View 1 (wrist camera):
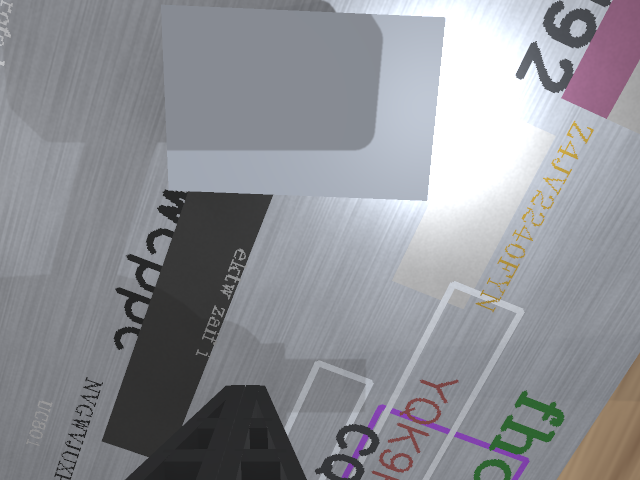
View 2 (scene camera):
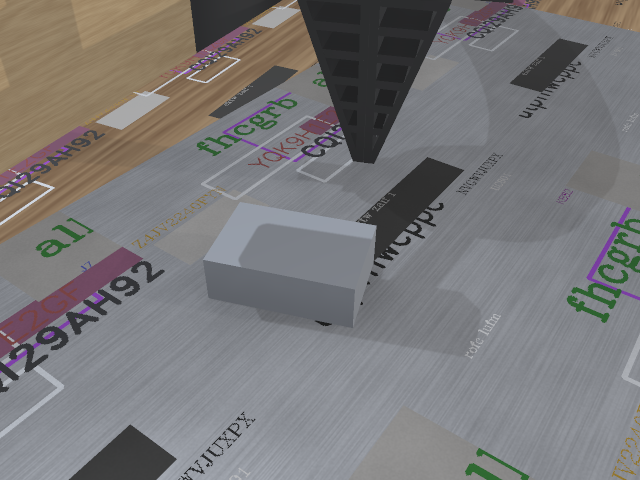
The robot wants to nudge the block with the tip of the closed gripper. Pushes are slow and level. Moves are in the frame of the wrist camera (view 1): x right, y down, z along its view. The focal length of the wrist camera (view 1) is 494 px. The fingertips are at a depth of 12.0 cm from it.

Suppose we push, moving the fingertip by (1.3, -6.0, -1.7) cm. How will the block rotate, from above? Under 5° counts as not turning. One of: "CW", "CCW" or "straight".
straight

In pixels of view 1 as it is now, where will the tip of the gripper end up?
(295, 148)

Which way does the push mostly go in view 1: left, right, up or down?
up

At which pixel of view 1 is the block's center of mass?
(302, 107)

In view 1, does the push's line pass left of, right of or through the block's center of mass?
Through it
